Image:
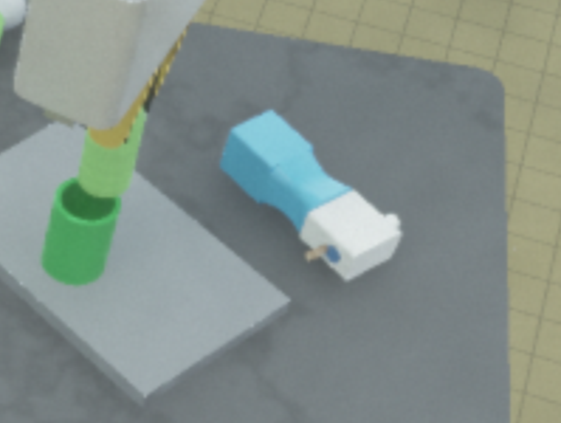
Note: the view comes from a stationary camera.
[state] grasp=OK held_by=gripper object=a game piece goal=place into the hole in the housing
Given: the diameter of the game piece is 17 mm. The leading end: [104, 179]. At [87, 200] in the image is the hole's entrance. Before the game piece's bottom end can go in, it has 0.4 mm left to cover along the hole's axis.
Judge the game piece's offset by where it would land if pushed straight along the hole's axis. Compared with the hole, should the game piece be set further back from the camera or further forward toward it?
Further forward

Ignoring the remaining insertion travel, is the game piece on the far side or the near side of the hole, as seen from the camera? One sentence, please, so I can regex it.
It is on the far side.
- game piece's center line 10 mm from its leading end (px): [108, 158]
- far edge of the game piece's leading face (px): [108, 162]
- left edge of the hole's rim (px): [60, 194]
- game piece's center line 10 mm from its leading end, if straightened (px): [109, 157]
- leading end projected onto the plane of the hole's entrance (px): [103, 180]
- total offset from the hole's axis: 11 mm
